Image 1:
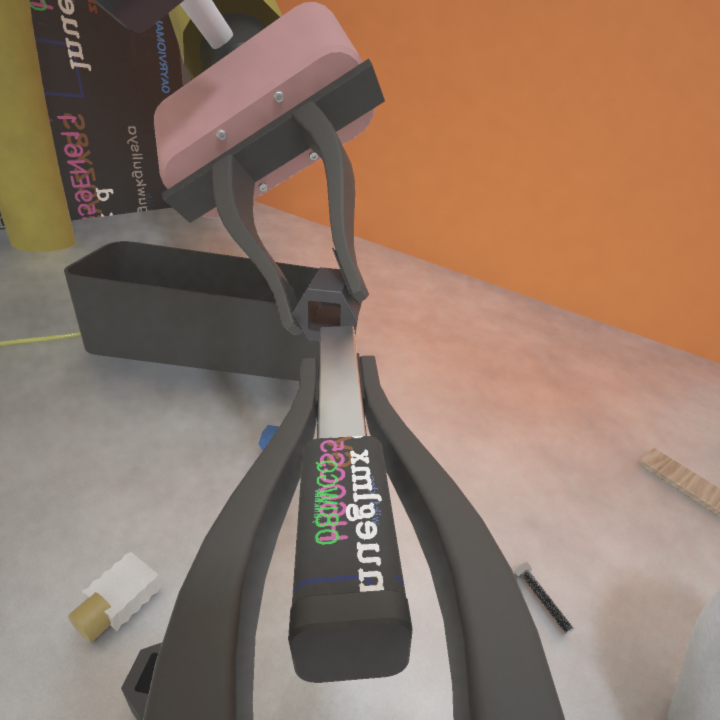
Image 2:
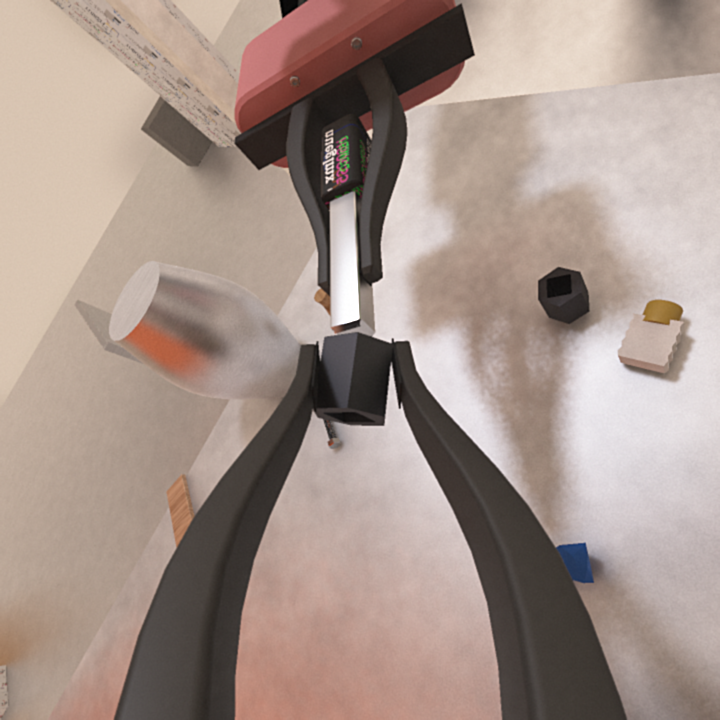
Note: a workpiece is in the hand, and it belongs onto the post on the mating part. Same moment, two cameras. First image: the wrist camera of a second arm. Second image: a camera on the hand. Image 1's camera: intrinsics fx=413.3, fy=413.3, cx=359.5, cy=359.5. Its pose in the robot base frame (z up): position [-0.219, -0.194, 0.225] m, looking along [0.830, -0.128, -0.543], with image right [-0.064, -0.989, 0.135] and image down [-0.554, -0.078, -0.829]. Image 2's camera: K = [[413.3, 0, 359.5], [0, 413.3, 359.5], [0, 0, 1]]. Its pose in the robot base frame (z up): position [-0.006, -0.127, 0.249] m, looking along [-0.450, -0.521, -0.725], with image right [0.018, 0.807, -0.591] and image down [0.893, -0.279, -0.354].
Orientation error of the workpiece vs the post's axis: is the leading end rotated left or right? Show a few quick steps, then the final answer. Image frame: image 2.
Leading end at (359, 347)
20 mm back along its center line: (351, 403)
If it were straight, that would be at (361, 402)
The difference has a component of 10.0 px left
At about 3.09 px/mm, that's 10.0 / 3.09 = 3.2 mm
Its back end leans asin(3.2 / 20) = 9° that way, so its leading end points right
So: Right

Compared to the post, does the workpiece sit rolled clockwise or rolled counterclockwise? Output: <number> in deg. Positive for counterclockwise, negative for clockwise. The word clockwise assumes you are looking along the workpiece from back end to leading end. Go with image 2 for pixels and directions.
4

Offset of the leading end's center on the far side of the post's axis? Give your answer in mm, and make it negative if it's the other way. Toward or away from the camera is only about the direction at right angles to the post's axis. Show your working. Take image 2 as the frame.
Image 2: leading end at (359, 347), post at (353, 335)
Image 1: leading end at (324, 317), post at (337, 338)
Let g be the gap along the axis, d the offset away from image 2's camera, and s the offset to the right in image 2
s ≈ 1.9 mm
In image 2 it looks 4.2 mm out along the axis: 0.88 g + 0.48 d = 4.2
In image 1 it looks 8.7 mm out along the axis: 0.48 g - 0.78 d - 0.4 s = 8.7
Solving: g = 8.5 mm, d = -6.9 mm
So: -6.9

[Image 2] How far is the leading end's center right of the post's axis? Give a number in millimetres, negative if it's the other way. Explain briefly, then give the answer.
Leading end at (359, 347), post at (353, 335)
Gap along the axis ≈ 8.5 mm
Pushed straight on, it lands at (358, 325)
Its miss has a component of 5.4 px right
Scale that way ≈ 2.79 px/mm
Offset = 5.4 / 2.79 = 1.9 mm
So: 1.9

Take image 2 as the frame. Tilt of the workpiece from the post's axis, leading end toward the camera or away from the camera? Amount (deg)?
Toward, 5 degrees

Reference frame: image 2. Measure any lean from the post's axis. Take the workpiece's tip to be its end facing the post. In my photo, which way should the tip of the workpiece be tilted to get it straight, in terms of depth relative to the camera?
Away from the camera
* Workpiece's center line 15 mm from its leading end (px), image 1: (330, 301)
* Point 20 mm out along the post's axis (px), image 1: (336, 316)
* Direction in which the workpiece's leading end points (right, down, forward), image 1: [-0.12, 0.52, -0.84]
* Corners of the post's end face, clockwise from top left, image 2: (333, 332), (359, 325), (372, 337), (348, 344)
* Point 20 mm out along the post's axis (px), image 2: (355, 386)
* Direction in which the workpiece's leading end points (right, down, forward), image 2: [0.12, -0.93, 0.34]
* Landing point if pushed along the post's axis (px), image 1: (324, 327)
